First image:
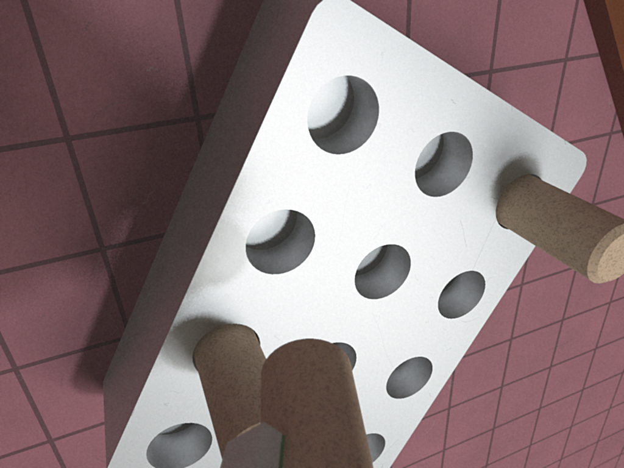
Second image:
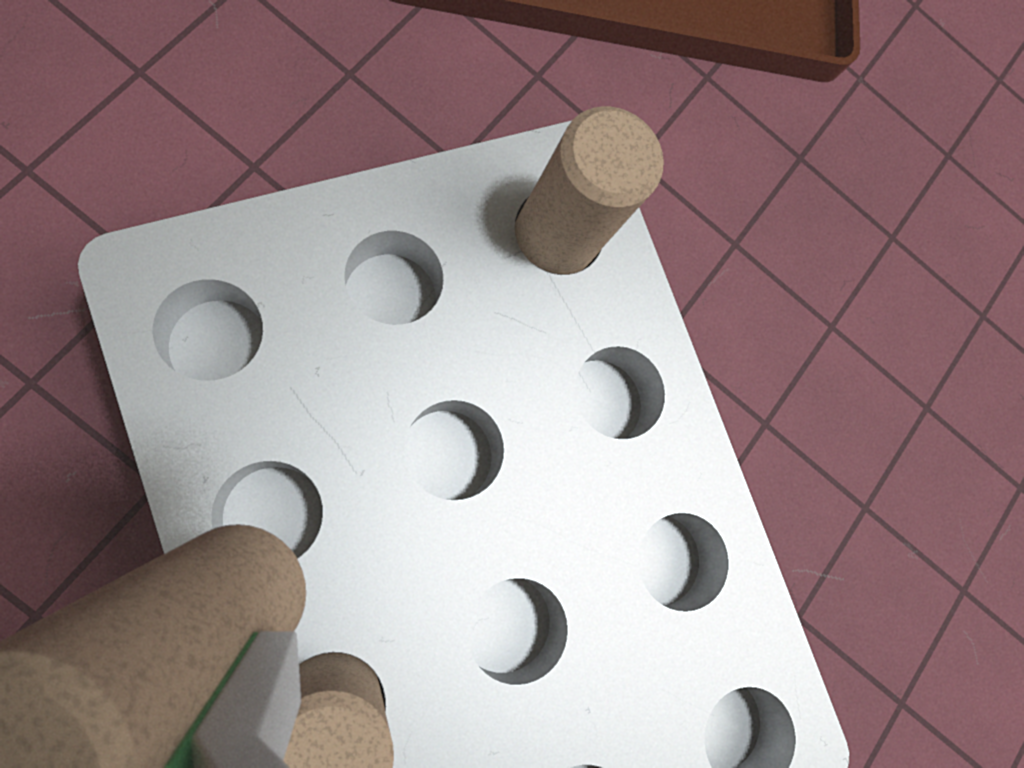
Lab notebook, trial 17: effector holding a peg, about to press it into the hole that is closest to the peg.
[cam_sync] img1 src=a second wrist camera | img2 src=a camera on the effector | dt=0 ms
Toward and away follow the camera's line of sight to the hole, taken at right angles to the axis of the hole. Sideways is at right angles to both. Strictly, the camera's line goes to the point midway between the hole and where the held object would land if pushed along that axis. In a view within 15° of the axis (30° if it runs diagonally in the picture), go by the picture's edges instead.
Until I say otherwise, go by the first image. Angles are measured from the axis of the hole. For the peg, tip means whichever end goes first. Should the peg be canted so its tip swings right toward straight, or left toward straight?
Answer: Left
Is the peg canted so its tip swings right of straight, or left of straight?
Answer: Right
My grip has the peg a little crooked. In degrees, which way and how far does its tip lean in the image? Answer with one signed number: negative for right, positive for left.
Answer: -15°
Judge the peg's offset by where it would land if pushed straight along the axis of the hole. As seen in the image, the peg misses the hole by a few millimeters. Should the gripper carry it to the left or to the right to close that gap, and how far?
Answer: To the right, 12 mm
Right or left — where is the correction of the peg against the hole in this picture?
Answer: Right
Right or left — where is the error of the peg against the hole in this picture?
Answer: Left
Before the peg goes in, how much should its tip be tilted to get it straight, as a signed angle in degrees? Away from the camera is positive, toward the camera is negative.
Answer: -8°
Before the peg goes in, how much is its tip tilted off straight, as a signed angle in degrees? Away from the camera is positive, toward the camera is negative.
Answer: +8°
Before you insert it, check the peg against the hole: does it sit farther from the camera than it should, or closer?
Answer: Farther
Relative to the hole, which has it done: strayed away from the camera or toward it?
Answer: away
